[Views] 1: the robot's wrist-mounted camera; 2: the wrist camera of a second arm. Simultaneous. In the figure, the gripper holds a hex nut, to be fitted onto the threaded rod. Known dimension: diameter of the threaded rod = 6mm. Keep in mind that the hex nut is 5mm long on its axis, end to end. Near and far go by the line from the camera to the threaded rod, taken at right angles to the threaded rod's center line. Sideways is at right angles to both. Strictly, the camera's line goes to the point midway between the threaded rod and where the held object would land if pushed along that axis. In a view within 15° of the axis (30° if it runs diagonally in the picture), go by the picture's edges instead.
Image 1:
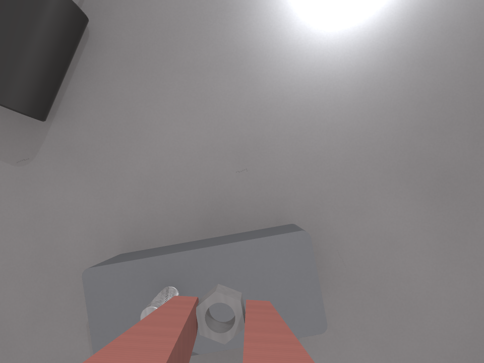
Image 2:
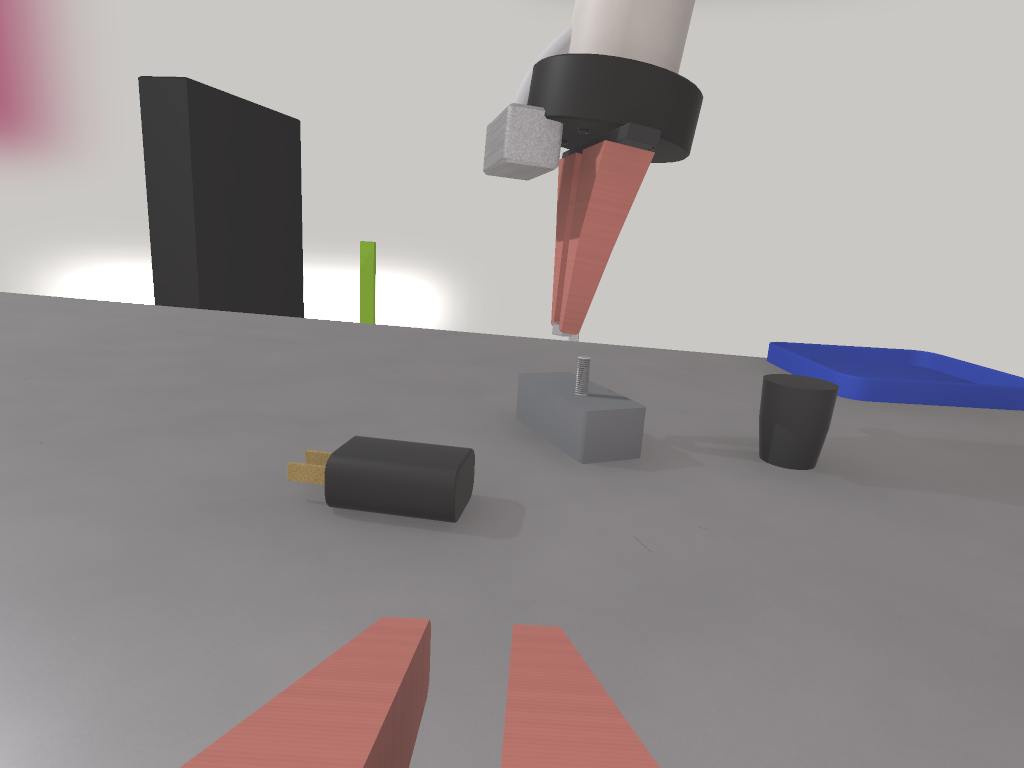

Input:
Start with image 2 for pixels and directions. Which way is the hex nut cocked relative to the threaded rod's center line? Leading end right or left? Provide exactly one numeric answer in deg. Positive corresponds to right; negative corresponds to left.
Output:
-3
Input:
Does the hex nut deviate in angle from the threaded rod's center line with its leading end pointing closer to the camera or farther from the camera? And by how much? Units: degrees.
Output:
0°
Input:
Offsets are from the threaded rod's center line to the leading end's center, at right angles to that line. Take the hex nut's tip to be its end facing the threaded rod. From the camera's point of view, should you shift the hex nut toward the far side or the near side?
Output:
The near side
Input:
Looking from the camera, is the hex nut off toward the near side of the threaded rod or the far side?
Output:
Far side
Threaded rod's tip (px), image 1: (151, 318)
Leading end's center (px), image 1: (222, 307)
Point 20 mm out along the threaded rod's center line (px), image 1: (115, 362)
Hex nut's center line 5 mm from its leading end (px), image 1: (220, 317)
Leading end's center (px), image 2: (562, 334)
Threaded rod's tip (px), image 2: (584, 357)
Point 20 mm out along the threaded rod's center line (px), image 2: (588, 313)
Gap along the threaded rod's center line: 0.71 cm
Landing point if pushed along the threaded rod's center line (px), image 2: (561, 349)
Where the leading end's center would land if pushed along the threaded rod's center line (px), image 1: (225, 297)
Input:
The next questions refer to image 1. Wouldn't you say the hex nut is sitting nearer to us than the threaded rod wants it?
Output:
Yes
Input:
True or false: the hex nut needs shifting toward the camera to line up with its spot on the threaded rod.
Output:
False
